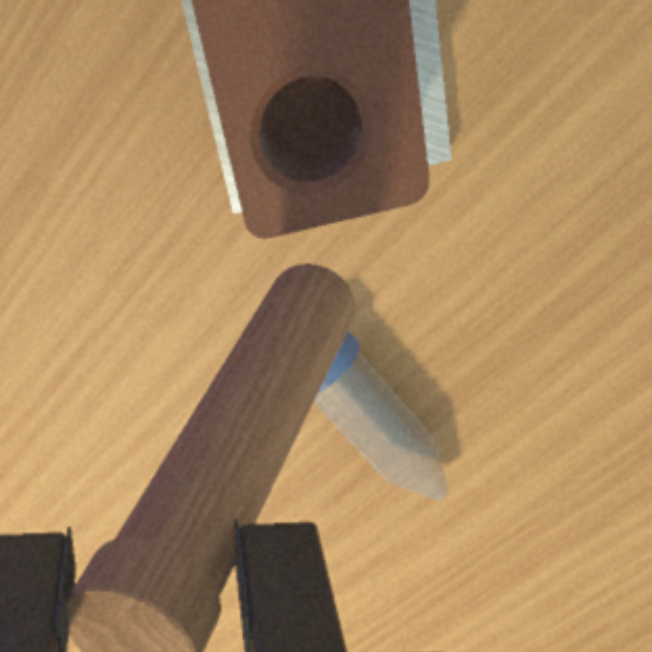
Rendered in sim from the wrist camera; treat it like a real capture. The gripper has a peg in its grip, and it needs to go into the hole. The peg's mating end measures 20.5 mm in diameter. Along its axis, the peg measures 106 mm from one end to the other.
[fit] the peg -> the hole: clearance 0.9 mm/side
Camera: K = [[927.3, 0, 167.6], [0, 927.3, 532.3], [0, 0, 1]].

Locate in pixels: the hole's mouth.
[310, 133]
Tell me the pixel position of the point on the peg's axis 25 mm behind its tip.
[279, 363]
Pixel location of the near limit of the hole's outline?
[309, 78]
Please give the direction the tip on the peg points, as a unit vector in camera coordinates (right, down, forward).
[0.38, -0.67, 0.64]
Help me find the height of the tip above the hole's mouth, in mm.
11.5
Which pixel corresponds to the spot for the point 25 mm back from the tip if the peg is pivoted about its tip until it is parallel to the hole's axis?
[312, 355]
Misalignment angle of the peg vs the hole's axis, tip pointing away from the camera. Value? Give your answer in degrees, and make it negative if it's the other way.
-5
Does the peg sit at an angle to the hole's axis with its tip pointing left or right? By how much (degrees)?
16° right
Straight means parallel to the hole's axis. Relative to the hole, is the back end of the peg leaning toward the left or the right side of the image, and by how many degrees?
Toward the left side, 16 degrees
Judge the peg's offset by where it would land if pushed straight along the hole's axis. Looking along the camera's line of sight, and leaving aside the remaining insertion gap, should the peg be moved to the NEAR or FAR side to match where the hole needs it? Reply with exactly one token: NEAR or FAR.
NEAR
